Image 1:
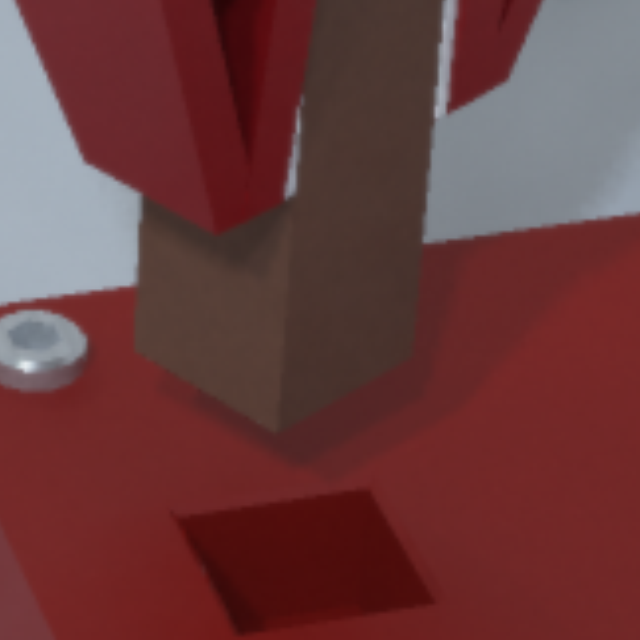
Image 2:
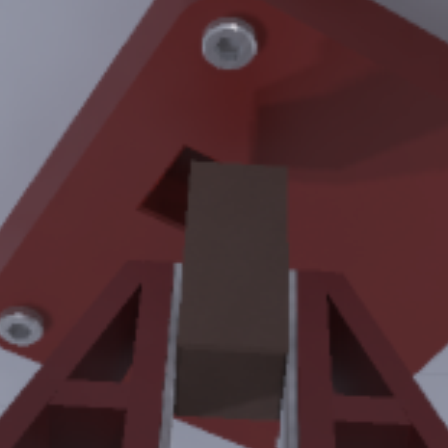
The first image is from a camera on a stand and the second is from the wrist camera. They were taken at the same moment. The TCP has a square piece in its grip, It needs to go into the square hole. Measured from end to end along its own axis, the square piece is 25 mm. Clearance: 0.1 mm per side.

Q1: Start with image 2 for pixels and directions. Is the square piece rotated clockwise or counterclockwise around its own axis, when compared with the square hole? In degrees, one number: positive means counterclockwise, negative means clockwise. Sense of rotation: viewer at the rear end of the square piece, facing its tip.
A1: 28

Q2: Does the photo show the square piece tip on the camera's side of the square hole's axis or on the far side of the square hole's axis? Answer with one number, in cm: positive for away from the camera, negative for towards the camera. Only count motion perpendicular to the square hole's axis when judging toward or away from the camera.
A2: -0.6

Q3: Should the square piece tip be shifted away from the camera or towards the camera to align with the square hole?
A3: Away

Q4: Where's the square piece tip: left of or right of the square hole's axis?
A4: Right

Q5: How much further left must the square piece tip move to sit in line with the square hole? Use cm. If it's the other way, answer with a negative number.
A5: 0.4
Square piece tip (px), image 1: x=272, y=359
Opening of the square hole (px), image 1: x=306, y=553
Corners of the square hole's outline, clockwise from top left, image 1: x=178, y=509, x=368, y=480, x=437, y=597, x=241, y=629
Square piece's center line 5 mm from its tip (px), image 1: x=278, y=274
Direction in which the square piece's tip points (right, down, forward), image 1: [-0.01, 0.78, 0.62]
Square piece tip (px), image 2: x=236, y=198
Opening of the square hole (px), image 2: x=202, y=198
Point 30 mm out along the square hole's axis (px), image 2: x=188, y=412
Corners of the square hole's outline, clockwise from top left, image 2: x=186, y=148, x=265, y=187, x=218, y=244, x=140, y=208
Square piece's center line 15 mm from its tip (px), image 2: x=232, y=303
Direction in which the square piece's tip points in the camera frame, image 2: [0.02, -0.68, 0.73]
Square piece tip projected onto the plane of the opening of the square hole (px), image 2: x=238, y=156
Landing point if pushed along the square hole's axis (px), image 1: x=264, y=470

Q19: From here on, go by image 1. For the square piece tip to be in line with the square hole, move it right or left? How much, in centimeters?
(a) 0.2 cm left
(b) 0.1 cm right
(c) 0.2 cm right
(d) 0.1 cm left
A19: c

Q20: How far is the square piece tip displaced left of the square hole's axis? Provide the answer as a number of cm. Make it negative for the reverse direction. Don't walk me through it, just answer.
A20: 0.2
